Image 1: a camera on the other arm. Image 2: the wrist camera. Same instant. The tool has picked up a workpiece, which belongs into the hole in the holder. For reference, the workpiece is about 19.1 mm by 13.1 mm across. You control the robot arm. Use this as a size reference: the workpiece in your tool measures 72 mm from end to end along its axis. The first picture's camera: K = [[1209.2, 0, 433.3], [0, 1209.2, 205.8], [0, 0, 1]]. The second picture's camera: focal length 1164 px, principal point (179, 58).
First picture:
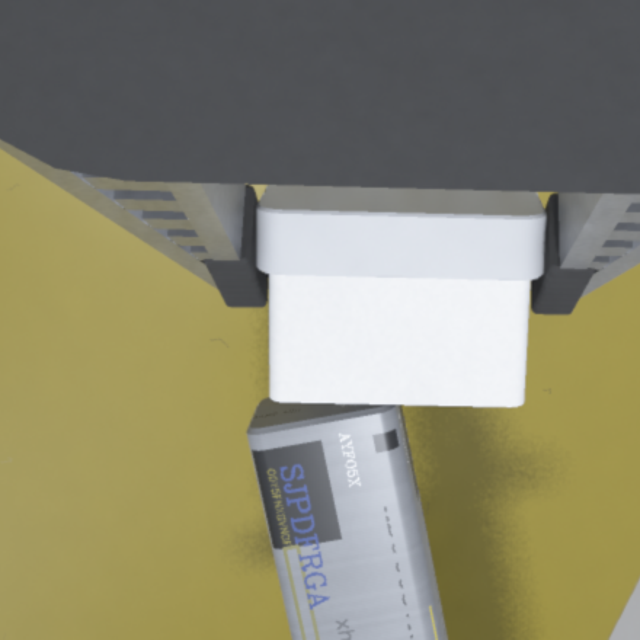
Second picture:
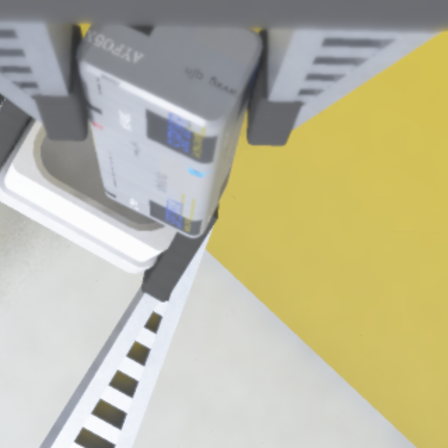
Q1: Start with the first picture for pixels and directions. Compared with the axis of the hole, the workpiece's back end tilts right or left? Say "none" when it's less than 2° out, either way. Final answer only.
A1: Right

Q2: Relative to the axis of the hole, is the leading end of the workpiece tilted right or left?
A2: Left

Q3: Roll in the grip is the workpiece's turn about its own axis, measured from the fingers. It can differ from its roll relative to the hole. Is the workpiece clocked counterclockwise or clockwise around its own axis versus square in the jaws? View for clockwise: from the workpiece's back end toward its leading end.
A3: Clockwise

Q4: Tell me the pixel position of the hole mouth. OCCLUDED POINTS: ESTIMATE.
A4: (397, 366)

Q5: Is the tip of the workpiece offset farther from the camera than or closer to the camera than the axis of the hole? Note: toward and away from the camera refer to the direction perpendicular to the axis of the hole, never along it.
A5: Closer

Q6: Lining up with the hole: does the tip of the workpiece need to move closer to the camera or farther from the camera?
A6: Farther

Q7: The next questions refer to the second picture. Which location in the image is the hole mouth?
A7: (120, 150)

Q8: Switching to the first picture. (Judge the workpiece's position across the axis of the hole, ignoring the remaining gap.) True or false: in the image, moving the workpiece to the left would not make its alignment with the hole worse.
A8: False

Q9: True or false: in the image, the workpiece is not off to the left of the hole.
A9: False

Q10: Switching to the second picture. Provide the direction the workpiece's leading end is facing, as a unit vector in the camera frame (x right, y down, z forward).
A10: [-0.02, 0.32, 0.95]

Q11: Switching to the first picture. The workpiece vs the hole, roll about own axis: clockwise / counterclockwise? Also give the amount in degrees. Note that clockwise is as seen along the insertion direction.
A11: 1° counterclockwise

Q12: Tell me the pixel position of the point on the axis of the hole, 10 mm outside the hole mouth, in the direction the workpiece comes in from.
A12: (396, 438)

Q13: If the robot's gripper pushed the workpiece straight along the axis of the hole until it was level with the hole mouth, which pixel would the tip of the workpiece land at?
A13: (323, 372)

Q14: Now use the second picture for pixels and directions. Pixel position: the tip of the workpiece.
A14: (166, 184)

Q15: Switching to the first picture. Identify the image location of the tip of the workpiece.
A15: (322, 401)

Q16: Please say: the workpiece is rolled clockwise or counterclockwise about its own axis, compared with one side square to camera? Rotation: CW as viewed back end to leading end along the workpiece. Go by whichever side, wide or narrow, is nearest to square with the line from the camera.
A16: Counterclockwise

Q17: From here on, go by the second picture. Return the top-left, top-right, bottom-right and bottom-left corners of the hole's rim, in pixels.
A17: (83, 68), (207, 138), (158, 234), (30, 162)

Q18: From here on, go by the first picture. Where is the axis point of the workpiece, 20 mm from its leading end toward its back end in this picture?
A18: (352, 544)

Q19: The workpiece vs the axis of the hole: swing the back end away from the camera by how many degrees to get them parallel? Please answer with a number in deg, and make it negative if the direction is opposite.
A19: 4

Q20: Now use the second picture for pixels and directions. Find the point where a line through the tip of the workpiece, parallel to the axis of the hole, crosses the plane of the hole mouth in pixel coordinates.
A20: (161, 188)

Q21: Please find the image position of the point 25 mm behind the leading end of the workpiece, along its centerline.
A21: (167, 149)

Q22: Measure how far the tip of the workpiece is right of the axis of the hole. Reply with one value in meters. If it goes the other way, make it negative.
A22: 0.0074

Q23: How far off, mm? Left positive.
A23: -7.4 mm

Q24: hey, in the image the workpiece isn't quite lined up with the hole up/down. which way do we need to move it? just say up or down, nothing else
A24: up

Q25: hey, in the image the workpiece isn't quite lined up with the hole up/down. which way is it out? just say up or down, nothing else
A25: down
